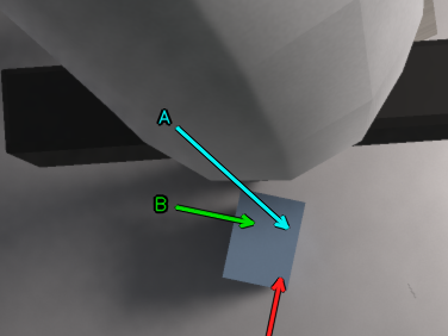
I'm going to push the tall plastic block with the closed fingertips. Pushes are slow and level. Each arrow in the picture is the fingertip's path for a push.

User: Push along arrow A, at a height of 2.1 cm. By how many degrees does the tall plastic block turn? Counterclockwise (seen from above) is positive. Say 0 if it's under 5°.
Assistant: -51
